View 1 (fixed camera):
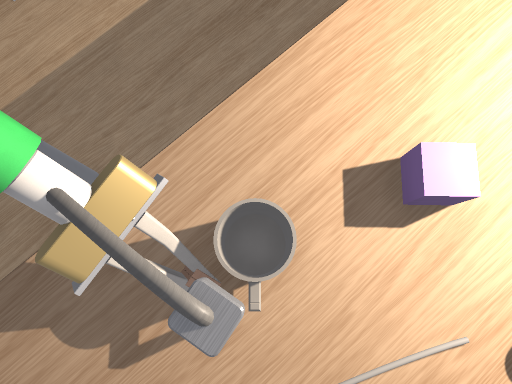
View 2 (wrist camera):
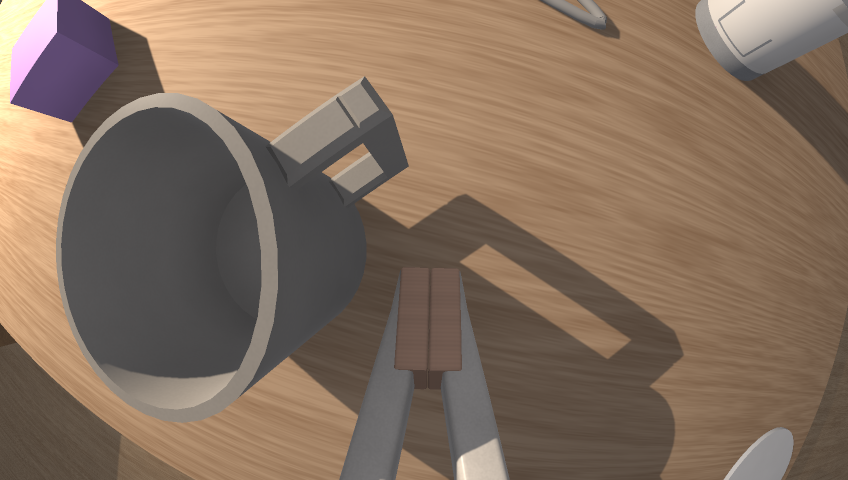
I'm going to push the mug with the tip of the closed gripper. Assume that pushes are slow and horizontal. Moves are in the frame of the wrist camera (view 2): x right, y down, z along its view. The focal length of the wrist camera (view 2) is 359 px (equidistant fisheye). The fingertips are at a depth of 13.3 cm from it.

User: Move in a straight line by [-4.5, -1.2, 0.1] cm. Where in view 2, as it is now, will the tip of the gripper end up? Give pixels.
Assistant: [313, 250]

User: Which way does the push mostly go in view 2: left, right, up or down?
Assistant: left

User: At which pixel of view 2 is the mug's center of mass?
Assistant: [253, 242]

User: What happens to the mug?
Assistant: It slides along with almost no turn.

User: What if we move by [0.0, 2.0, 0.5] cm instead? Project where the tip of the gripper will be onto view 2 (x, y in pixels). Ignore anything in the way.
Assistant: [429, 333]
